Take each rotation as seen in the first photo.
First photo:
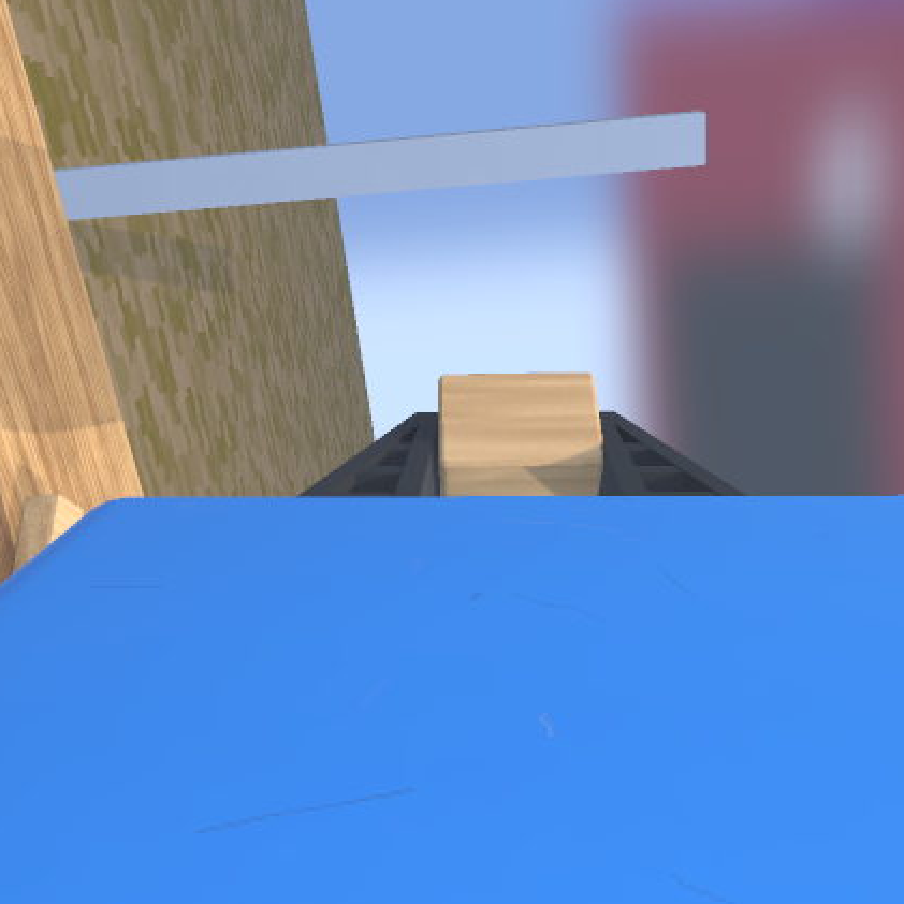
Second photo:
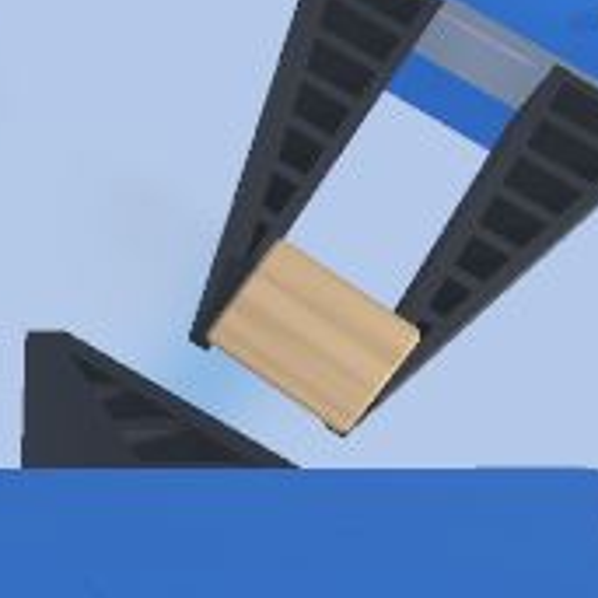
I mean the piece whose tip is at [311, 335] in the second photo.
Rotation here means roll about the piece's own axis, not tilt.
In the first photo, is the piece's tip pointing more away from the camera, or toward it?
away
